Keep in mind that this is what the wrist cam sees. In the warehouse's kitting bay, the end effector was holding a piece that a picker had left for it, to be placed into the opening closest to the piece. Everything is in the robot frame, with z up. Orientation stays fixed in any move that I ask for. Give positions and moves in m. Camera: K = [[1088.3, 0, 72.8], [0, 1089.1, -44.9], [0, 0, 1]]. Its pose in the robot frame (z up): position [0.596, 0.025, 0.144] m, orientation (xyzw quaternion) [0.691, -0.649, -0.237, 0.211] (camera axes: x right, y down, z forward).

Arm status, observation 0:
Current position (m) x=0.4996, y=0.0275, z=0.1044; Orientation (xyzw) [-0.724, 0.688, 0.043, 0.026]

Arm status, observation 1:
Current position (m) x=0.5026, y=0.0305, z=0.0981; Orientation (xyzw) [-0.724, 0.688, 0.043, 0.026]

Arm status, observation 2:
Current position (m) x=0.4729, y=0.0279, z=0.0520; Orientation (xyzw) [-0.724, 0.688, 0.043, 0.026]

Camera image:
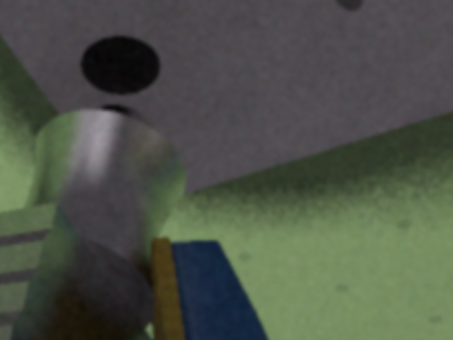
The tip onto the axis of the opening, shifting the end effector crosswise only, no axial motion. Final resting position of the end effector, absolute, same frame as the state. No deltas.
x=0.4798, y=0.0286, z=0.0520
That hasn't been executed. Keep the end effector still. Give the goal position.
x=0.4729, y=0.0279, z=0.0520
